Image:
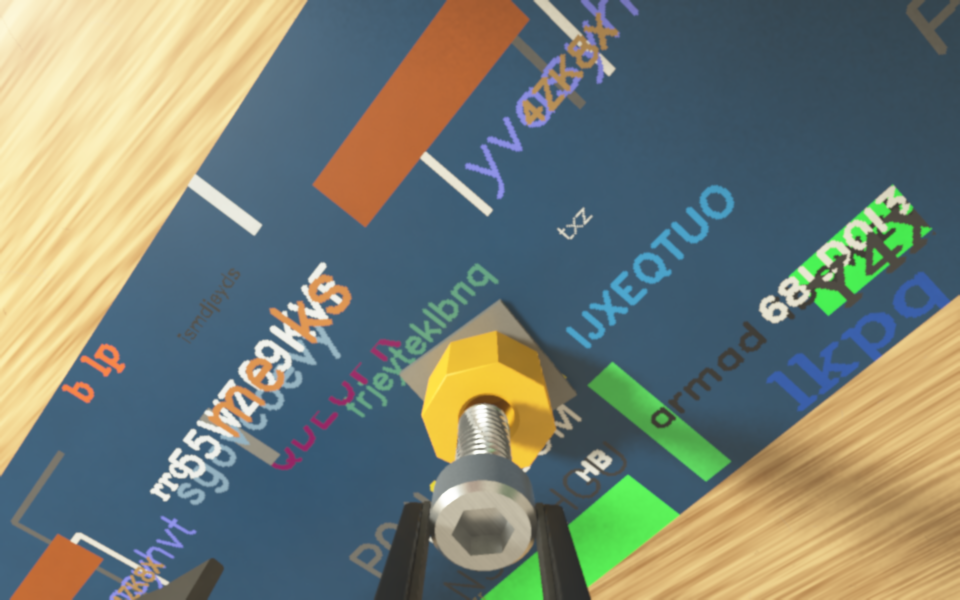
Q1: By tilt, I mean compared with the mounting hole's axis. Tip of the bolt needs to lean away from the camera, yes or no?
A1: No

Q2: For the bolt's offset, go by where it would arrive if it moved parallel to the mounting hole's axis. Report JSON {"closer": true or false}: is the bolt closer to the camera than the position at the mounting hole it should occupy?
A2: {"closer": true}

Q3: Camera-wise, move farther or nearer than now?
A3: Farther

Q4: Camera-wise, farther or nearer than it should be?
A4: Nearer

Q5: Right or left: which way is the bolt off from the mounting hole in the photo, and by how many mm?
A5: Left, 2.0 mm

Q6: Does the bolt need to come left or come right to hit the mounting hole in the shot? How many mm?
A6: Right, 2.0 mm

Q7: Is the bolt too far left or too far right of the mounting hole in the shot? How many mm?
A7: Left, 2.0 mm
